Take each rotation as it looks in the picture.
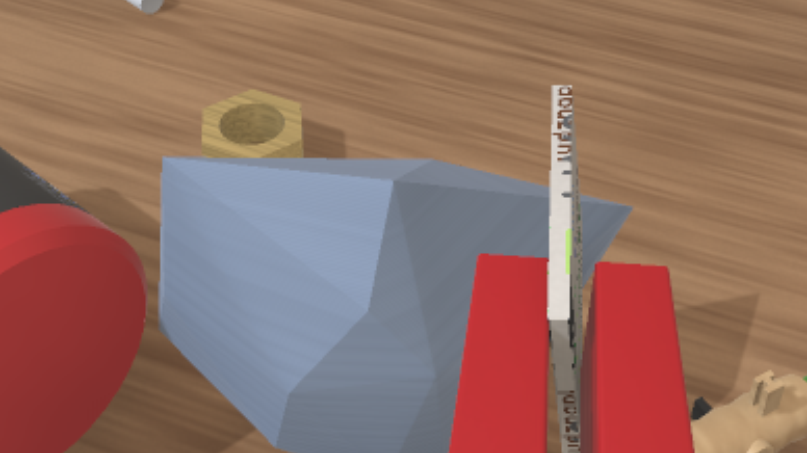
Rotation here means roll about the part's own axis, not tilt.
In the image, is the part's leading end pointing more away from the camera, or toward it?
Away
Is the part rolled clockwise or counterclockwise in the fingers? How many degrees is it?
8° counterclockwise
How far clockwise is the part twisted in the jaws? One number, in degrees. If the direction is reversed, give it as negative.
-8
